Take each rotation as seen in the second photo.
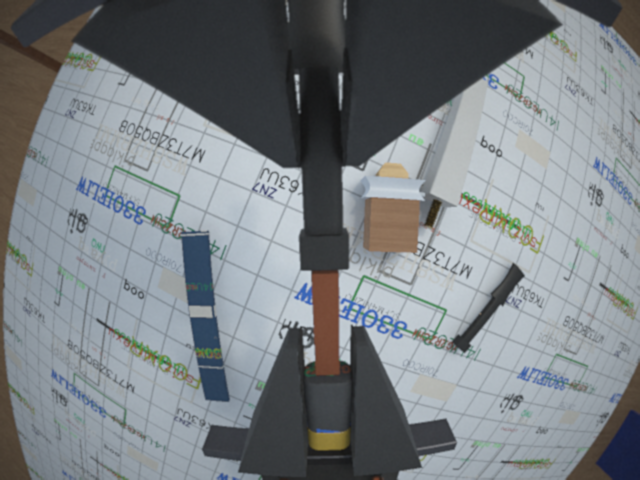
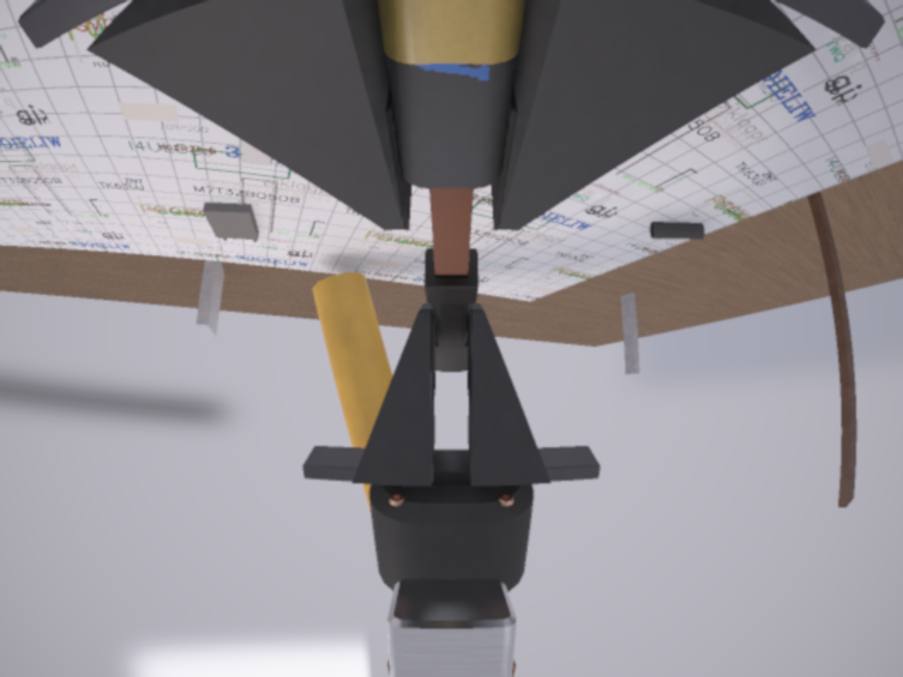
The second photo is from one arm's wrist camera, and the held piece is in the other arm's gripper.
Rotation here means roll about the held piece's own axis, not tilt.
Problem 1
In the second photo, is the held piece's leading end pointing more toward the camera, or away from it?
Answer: toward
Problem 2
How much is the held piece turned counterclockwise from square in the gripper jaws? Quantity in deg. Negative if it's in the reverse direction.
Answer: 0.0
